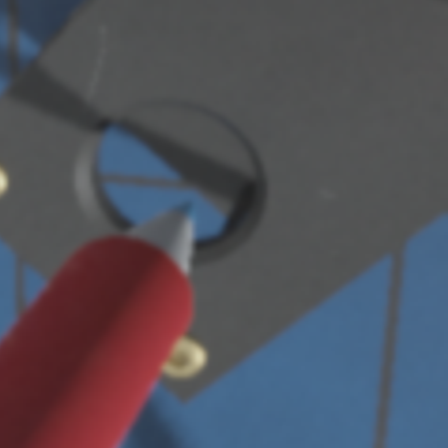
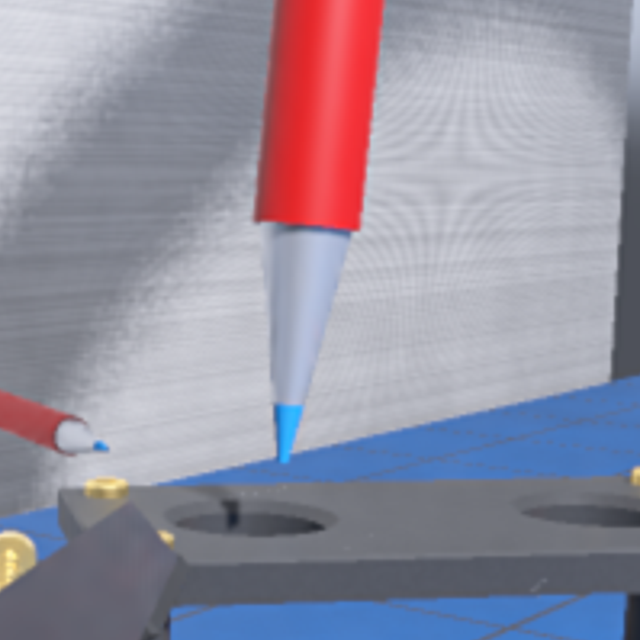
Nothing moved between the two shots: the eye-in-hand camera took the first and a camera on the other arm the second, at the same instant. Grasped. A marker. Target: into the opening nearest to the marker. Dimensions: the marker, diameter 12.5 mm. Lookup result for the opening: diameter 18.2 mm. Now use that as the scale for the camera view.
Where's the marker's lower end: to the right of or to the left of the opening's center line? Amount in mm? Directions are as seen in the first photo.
right, 3 mm
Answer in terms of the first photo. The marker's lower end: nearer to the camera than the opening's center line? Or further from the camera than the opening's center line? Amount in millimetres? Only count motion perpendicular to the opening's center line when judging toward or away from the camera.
nearer, 3 mm
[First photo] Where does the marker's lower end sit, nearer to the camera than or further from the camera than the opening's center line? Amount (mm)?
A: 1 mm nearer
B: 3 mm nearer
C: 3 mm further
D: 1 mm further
B
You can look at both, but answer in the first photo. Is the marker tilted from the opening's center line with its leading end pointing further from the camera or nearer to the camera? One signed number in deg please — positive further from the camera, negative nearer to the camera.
6
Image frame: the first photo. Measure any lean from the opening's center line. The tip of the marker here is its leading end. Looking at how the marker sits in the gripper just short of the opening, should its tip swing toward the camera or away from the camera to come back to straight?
Its tip should swing 6° toward the camera.
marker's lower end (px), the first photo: x=188, y=206
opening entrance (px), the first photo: x=168, y=185
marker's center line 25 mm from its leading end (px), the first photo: x=129, y=288
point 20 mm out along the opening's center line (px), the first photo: x=119, y=263
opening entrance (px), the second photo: x=249, y=517
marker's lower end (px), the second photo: x=282, y=462
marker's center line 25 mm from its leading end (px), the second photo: x=304, y=247
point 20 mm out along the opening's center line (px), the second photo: x=253, y=348
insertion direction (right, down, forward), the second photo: [-0.01, 0.98, 0.18]
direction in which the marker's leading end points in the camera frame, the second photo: [-0.09, 0.99, 0.10]
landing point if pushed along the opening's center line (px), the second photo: x=281, y=520
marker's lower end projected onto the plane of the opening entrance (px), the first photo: x=203, y=180
